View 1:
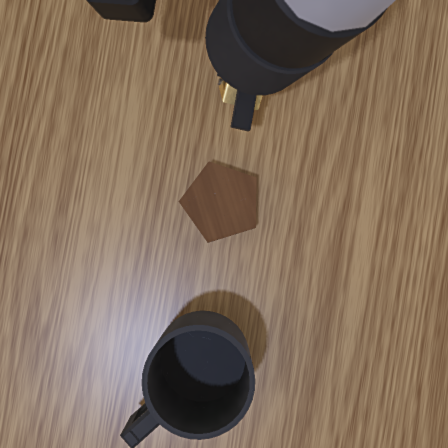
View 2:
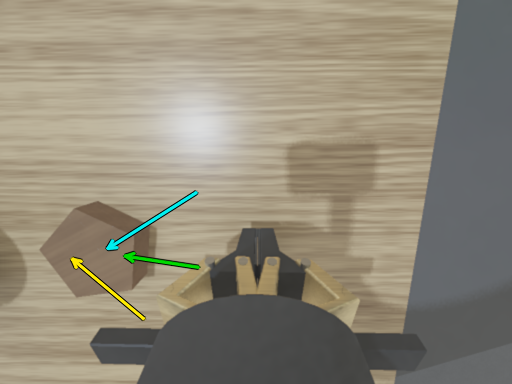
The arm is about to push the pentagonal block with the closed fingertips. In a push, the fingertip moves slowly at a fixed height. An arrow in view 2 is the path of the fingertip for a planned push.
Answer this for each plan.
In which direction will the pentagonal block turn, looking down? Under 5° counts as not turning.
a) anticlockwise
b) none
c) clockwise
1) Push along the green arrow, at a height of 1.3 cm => b
